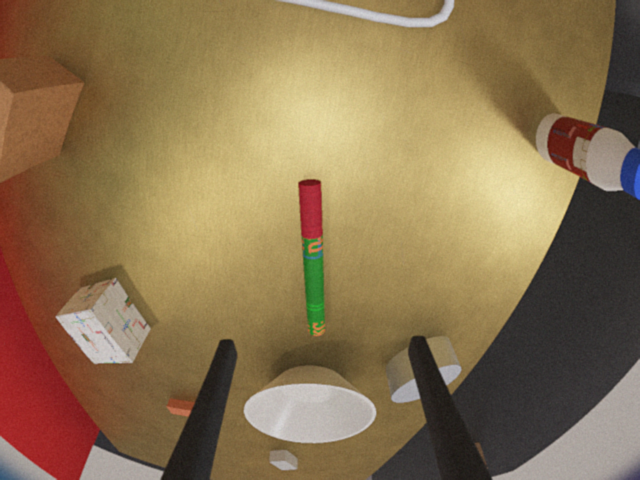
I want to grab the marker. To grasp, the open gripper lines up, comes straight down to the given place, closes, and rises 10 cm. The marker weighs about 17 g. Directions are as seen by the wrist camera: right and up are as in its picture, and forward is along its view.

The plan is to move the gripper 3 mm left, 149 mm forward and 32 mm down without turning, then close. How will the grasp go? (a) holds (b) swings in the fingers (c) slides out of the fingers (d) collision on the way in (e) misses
a

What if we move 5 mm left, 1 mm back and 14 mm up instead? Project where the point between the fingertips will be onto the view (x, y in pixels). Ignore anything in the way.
(310, 318)

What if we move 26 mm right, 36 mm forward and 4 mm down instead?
(367, 332)

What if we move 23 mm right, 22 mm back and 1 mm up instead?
(386, 364)

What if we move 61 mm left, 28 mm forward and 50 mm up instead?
(207, 234)

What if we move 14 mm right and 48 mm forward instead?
(345, 320)

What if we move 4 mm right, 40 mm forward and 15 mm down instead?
(329, 349)

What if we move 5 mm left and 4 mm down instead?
(310, 357)

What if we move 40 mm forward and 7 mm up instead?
(322, 311)
